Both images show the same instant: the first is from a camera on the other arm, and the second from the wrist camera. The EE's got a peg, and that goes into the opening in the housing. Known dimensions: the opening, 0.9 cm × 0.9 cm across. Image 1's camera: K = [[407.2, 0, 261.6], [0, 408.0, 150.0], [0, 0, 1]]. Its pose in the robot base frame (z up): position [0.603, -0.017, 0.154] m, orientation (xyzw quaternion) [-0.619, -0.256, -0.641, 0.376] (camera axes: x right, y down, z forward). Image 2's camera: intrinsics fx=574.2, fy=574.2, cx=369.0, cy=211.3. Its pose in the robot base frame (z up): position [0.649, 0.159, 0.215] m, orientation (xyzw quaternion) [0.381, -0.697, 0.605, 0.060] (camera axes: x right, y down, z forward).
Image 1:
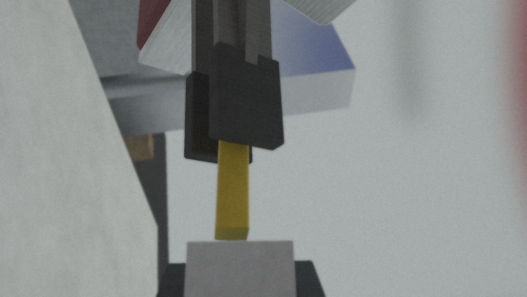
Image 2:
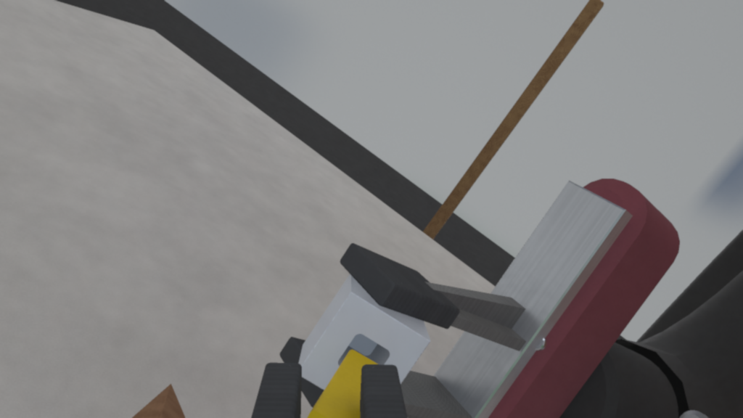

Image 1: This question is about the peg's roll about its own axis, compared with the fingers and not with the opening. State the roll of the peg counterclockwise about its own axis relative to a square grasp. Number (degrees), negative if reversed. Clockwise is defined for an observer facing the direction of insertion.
-26
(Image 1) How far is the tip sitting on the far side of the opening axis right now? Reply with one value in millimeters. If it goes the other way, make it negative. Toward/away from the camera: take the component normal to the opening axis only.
0.2
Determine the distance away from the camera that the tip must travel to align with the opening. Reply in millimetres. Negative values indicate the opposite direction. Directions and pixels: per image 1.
-0.2
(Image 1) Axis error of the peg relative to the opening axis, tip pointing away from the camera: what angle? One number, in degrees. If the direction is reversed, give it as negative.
-12
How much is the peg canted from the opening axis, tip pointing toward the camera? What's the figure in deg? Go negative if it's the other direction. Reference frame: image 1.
12
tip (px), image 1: (231, 234)
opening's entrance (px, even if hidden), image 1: (240, 249)
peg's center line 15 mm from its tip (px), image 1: (232, 180)
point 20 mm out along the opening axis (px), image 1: (240, 169)
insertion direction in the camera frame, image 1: [0.02, 0.91, -0.41]
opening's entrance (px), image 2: (363, 358)
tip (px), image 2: (358, 373)
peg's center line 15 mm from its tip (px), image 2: (345, 398)
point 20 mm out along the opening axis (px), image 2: (365, 402)
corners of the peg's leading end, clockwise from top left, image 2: (350, 348), (382, 366), (365, 398), (333, 379)
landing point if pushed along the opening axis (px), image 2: (357, 365)
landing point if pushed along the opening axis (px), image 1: (231, 249)
